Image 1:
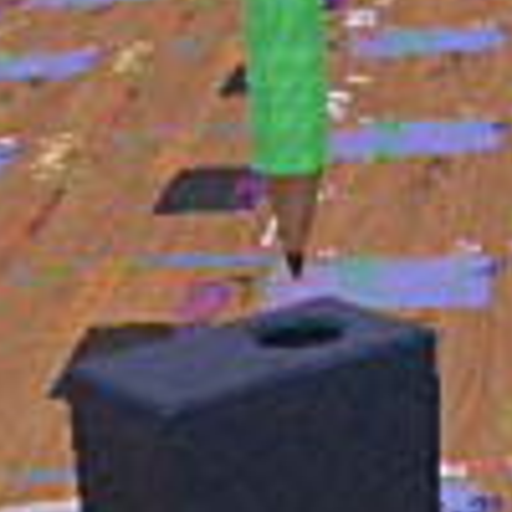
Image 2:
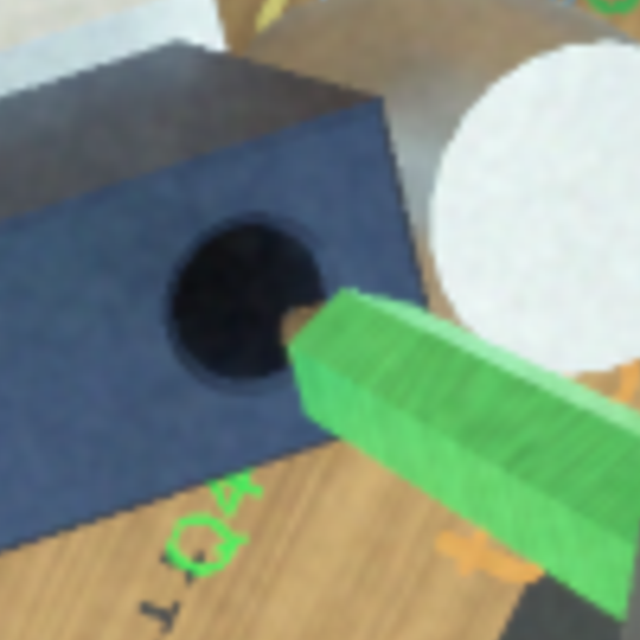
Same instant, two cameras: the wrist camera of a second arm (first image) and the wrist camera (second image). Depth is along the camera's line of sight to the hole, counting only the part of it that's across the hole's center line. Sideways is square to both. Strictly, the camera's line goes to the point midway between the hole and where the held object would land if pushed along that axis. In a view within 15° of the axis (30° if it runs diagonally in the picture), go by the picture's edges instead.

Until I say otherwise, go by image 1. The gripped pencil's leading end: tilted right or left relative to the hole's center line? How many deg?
0.3° left
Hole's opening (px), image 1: (298, 331)
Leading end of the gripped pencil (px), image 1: (296, 277)
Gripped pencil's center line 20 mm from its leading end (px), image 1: (289, 128)
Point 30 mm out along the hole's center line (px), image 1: (286, 110)
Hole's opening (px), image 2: (253, 305)
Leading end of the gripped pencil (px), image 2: (286, 320)
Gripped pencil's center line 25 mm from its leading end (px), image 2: (410, 388)
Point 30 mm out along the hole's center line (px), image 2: (391, 385)
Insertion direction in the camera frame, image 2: [-0.19, -0.27, 0.95]
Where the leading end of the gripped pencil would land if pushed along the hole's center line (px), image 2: (255, 302)
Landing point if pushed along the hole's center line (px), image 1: (299, 330)
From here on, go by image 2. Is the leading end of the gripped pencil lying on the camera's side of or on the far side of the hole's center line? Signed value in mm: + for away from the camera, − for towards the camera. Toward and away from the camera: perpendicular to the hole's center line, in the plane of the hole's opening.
0
